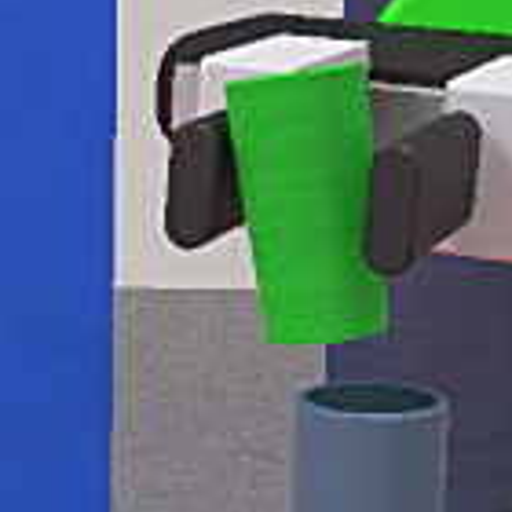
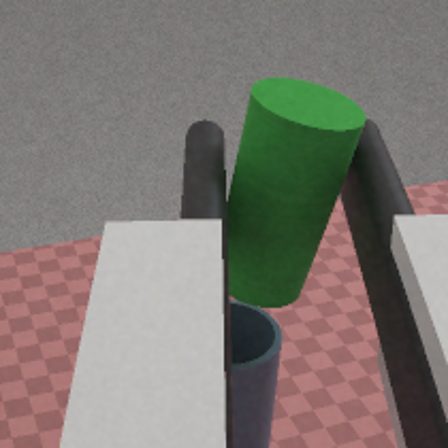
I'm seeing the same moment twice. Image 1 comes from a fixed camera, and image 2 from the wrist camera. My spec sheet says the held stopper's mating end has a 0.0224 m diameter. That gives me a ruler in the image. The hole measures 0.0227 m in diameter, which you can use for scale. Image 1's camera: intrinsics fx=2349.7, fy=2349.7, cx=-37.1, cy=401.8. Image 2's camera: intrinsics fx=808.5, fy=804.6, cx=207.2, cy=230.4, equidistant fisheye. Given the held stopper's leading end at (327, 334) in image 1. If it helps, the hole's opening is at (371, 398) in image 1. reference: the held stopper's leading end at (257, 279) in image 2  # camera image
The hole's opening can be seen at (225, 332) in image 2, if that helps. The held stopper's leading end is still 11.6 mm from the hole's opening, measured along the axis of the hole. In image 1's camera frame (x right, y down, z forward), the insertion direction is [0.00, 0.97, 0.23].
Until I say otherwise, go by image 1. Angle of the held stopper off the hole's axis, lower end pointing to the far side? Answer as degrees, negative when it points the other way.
-3

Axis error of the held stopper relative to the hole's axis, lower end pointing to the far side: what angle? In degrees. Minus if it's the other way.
-3

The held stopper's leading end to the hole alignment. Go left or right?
Right

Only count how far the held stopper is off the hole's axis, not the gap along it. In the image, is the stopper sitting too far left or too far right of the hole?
Left

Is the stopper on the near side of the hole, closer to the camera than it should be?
Yes

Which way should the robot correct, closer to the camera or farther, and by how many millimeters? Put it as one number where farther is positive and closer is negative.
+3.2 mm

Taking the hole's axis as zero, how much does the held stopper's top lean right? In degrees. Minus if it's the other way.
-9
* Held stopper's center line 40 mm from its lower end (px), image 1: (297, 100)
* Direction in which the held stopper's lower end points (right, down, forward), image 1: [0.15, 0.98, 0.15]
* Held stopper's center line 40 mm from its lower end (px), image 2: (303, 122)
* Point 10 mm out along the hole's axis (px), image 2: (227, 297)
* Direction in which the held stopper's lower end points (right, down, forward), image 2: [-0.20, 0.83, 0.53]
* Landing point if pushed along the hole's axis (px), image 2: (254, 319)
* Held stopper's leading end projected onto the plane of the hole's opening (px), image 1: (325, 400)

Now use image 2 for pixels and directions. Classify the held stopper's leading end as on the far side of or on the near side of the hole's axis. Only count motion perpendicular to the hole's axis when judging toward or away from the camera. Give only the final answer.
Far side
